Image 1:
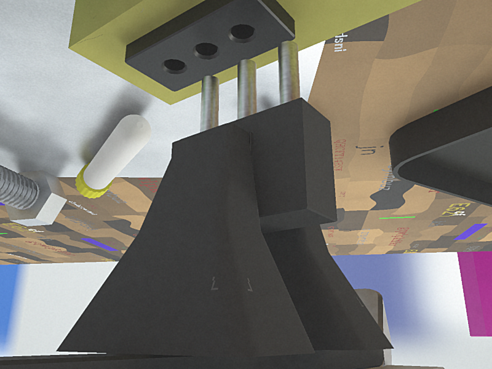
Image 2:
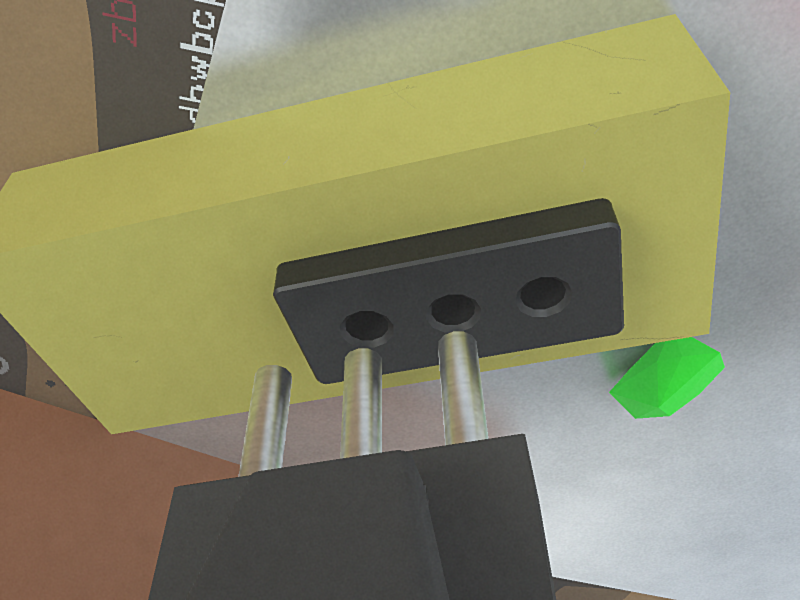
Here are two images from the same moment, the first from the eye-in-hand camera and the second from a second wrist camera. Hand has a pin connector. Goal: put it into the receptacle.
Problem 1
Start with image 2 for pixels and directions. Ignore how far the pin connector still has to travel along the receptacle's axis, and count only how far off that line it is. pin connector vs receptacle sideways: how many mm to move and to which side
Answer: 12 mm, right

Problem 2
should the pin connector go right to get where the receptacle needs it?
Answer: yes

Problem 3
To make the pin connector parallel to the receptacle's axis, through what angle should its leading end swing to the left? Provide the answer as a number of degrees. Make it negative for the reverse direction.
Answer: 0
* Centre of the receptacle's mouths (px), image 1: [206, 51]
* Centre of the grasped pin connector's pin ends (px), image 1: [246, 64]
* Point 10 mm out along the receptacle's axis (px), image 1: [205, 83]
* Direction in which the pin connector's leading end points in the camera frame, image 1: [0.00, -0.95, 0.32]
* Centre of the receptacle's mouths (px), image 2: [453, 314]
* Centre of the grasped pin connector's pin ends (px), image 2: [363, 360]
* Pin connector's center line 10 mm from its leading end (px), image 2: [361, 426]
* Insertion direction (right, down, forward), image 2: [-0.01, -0.70, 0.71]
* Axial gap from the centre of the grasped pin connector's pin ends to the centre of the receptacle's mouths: 8 mm
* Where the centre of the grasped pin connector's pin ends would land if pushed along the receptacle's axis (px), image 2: [364, 317]
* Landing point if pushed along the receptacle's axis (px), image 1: [246, 39]

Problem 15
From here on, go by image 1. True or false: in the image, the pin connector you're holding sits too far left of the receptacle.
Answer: False
